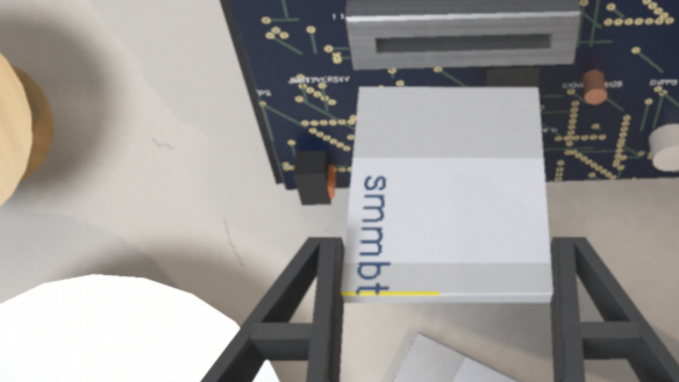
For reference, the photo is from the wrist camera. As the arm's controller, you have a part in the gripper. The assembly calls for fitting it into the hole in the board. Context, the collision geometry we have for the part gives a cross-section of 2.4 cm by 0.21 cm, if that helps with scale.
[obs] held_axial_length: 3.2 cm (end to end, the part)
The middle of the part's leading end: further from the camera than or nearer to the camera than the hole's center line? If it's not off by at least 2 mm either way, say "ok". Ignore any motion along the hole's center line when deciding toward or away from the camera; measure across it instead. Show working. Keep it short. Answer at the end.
Leading end at (449, 91), hole at (464, 43)
Gap along the axis ≈ 9.0 mm
Pushed straight in, it lands at (447, 43)
Its miss has a component of 0.5 px nearer to the camera
Scale that way ≈ 5.02 px/mm
Offset = 0.5 / 5.02 = 0.1 mm
Final answer: ok

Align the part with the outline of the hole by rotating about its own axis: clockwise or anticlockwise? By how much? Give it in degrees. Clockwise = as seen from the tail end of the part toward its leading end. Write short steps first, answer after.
Across its leading end, its midline runs from (360, 91) to (537, 92)
Matched to the hole, that would run from (360, 91) to (537, 91)
So it's rolled about 1° clockwise
Final answer: 1° anticlockwise

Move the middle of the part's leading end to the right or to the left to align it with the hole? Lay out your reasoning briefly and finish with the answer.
Leading end at (449, 91), hole at (464, 43)
Gap along the axis ≈ 9.0 mm
Pushed straight in, it lands at (447, 43)
Its miss has a component of 16.7 px to the left
Scale that way ≈ 7.07 px/mm
Offset = 16.7 / 7.07 = 2.4 mm
Final answer: Right

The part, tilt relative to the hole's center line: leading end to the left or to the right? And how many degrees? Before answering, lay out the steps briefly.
Leading end at (449, 91)
30 mm back along its center line: (447, 283)
If it were straight, that would be at (456, 286)
The difference has a component of 8.4 px to the left
At about 8.65 px/mm, that's 8.4 / 8.65 = 1.0 mm
Its tail end leans asin(1.0 / 30) = 2° that way, so its leading end points to the right
Final answer: 2° right

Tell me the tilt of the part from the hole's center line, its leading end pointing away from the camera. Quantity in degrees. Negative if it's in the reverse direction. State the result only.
1

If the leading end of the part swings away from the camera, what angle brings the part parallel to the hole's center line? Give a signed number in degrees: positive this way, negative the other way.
-1

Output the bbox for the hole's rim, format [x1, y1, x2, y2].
[374, 33, 552, 53]

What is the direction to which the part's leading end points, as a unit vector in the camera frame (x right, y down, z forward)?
[-0.02, -0.81, 0.59]
